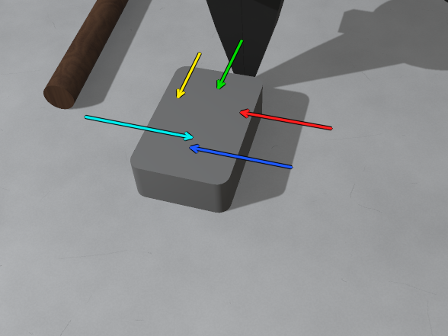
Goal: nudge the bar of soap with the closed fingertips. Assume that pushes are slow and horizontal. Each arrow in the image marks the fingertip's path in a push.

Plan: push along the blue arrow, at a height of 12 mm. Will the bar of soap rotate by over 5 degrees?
Yes.
